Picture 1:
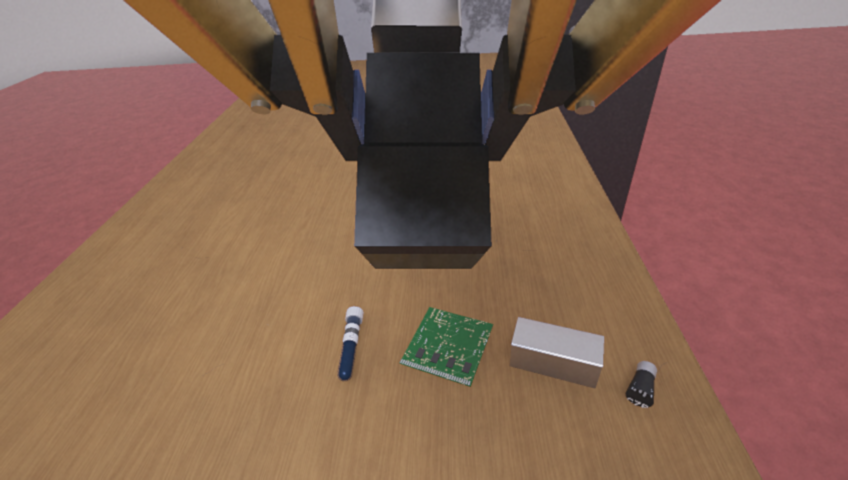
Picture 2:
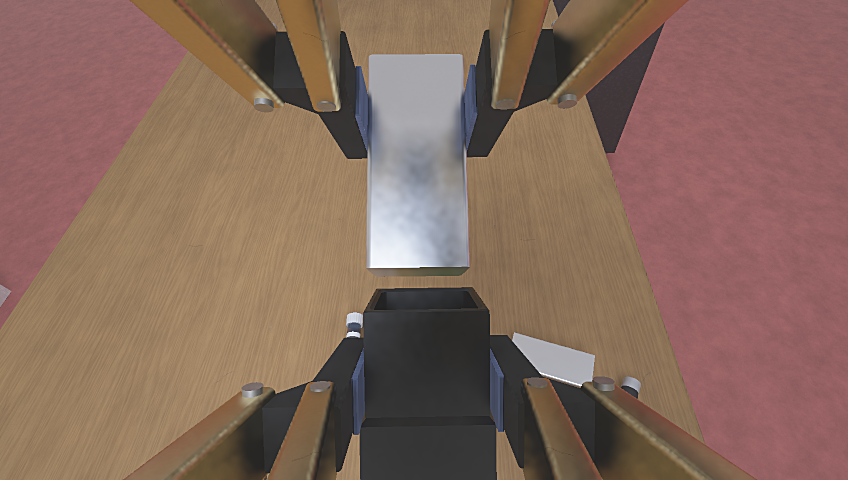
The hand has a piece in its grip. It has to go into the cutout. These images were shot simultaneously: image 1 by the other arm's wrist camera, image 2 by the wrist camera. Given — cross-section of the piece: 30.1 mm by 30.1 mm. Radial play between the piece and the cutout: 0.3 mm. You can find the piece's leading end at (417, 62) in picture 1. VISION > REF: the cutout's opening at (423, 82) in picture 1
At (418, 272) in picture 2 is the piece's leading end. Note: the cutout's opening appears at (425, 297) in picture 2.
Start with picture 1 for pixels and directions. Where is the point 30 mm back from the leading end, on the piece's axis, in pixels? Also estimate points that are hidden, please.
(417, 5)
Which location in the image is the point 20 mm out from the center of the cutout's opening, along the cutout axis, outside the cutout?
(423, 33)
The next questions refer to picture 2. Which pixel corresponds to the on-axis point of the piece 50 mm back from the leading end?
(416, 125)
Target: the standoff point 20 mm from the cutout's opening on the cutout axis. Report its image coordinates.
(424, 235)
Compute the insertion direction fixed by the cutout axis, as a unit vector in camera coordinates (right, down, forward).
[0.01, 1.00, 0.05]
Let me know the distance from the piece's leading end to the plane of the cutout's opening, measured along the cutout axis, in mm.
8.2 mm
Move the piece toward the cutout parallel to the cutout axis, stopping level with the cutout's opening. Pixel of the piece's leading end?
(418, 297)
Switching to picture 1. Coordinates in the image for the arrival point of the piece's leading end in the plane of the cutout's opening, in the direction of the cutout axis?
(417, 82)
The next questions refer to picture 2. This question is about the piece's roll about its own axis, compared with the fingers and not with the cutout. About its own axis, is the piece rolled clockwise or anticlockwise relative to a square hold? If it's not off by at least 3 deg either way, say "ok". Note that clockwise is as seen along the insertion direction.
ok
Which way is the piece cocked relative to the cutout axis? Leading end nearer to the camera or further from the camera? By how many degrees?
nearer, 14 deg
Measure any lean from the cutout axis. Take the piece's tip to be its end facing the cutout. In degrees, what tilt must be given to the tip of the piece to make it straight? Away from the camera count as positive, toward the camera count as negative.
+14°
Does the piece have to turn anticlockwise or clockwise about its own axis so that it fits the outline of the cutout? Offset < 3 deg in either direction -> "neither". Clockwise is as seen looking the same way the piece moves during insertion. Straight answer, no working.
neither
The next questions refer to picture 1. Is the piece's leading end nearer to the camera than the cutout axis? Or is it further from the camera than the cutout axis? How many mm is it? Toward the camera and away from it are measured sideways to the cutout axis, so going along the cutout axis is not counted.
nearer, 0.1 mm
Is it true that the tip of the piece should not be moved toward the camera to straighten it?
Yes
